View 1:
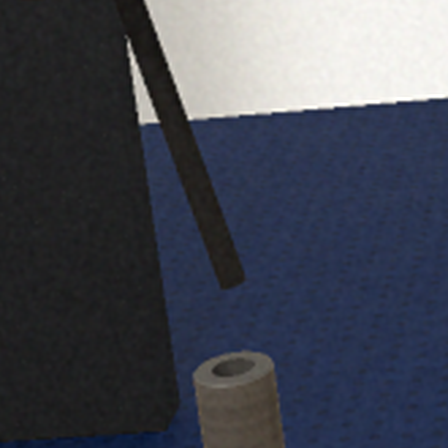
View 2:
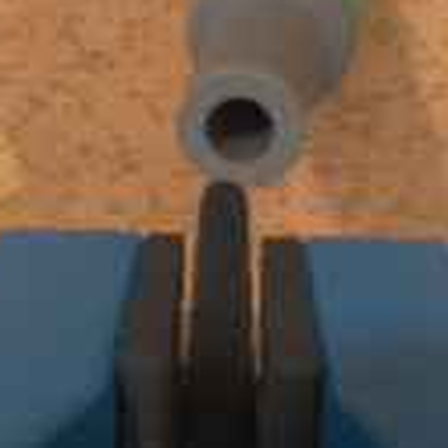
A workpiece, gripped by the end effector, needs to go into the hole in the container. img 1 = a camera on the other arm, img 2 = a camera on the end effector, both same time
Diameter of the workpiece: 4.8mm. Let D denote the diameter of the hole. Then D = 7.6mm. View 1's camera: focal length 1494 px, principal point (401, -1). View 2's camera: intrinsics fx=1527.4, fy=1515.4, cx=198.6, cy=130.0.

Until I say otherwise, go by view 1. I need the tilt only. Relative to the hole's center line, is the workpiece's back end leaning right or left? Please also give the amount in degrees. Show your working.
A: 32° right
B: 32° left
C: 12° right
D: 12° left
Tip at (233, 282)
50 mm back along its center line: (135, 16)
If it were straight, that would be at (194, 1)
The difference has a component of 60.8 px left
At about 6.0 px/mm, that's 60.8 / 6.0 = 10.1 mm
Its back end leans asin(10.1 / 50) = 12° that way, so its tip points right
Answer: D

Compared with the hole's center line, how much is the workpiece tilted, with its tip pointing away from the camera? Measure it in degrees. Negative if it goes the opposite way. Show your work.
If it were straight, the workpiece would be seen about 70° from end-on
It's seen about 70° from end-on
Its back end leans 70 - 70 = 0°
Answer: 0

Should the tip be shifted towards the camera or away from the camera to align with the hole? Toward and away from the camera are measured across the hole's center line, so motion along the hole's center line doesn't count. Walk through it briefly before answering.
View 1: tip at (233, 282), hole at (233, 367)
View 2: tip at (224, 203), hole at (239, 130)
Let g be the gap along the axis, d the offset away from view 1's camera, and s the offset to the right in view 1
s ≈ 2.0 mm
In view 1 it looks 14.2 mm out along the axis: 0.92 g + 0.39 d = 14.2
In view 2 it looks 0.8 mm across the axis (right is positive): 0.94 d - 0.35 s = 0.8
Solving: g = 14.8 mm, d = 1.6 mm
Answer: towards
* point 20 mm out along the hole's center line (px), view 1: (218, 258)
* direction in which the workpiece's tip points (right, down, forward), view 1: [0.31, 0.93, 0.21]
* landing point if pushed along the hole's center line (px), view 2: (240, 152)
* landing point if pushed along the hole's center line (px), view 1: (244, 361)

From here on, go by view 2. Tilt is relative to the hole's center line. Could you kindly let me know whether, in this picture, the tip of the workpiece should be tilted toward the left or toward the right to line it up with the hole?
The tip should be tilted toward the right.

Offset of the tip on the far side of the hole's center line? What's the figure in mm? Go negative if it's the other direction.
+2.5

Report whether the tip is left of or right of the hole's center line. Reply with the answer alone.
right

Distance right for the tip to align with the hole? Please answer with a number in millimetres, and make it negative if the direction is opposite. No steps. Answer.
-0.8
